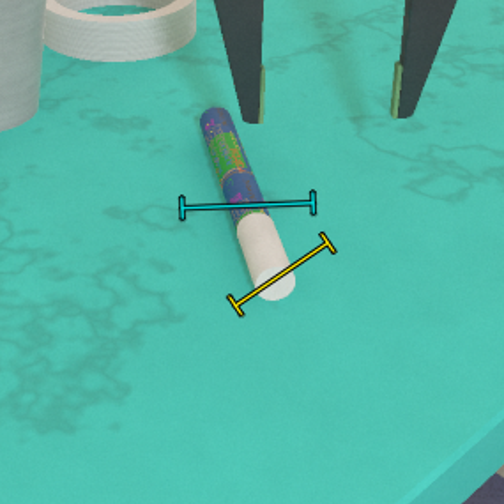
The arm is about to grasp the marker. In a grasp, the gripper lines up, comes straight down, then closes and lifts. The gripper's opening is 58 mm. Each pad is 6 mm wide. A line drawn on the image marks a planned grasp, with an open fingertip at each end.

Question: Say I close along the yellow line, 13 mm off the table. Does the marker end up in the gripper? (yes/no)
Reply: no
